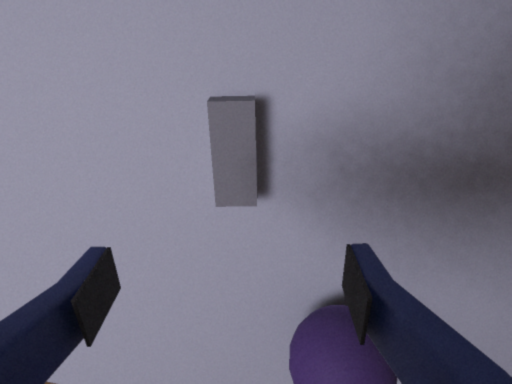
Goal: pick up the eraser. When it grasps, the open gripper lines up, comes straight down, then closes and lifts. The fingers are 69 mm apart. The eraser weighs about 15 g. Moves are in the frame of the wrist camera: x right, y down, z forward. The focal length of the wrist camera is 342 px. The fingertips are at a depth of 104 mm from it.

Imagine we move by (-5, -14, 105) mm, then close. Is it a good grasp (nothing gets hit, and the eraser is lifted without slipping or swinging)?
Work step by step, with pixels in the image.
Open fingertips: (177, 206) and (290, 204)
Their height above the table: 3 mm
Way in: clear.
The fingers overlap it by 10 mm from their tips.
Width at the pads: 23 mm
Once gripped, the pads press on it head-on.
Weight: about 15 g
Center of mass: (234, 153), 29 mm horizontally from the middle of where it's gripped
The pads can hold that.
Answer: Yes

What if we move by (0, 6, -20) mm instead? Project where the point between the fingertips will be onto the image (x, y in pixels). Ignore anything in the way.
(222, 309)

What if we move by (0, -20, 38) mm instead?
(236, 197)

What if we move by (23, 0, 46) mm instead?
(291, 243)

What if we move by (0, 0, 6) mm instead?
(231, 262)
